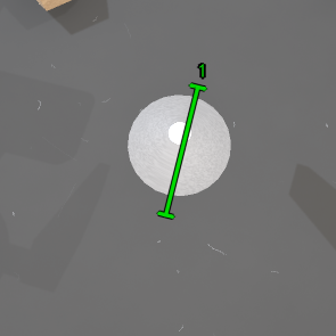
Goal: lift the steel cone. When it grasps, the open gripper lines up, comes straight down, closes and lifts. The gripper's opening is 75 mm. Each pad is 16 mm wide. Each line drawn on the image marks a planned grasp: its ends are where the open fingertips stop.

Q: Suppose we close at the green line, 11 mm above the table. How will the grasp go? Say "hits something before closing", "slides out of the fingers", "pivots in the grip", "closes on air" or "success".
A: slides out of the fingers
